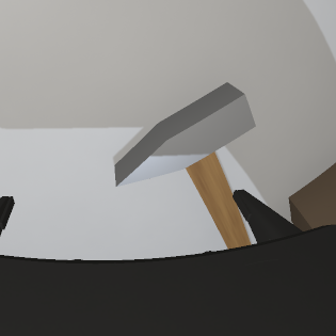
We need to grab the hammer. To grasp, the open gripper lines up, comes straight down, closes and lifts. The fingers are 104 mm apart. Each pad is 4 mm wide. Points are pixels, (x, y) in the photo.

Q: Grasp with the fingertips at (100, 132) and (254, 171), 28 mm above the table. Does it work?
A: No
